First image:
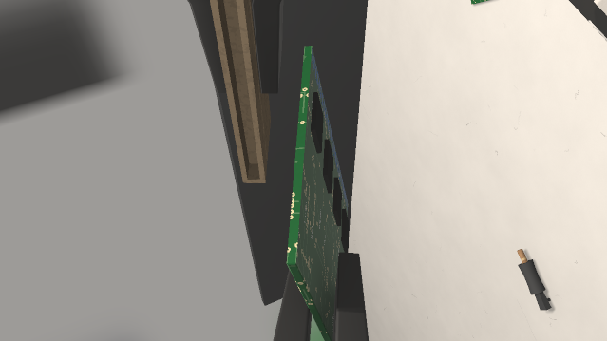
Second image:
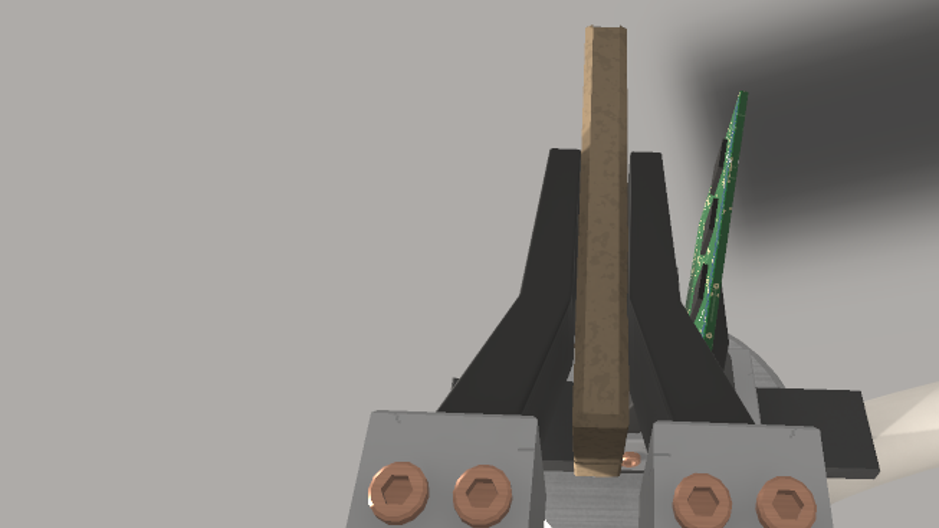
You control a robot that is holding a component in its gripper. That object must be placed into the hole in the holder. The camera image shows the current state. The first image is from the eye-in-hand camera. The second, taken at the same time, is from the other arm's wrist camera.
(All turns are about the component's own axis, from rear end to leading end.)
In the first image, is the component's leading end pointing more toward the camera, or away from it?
Away

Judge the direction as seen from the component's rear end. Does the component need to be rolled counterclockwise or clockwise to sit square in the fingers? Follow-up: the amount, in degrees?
Clockwise, 11°

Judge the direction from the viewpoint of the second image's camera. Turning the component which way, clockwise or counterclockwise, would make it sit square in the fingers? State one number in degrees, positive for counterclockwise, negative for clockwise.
+11

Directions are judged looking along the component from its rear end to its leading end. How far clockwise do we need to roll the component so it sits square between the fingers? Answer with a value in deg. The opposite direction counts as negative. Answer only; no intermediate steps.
+11

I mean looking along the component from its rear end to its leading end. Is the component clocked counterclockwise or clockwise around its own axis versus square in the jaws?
Counterclockwise
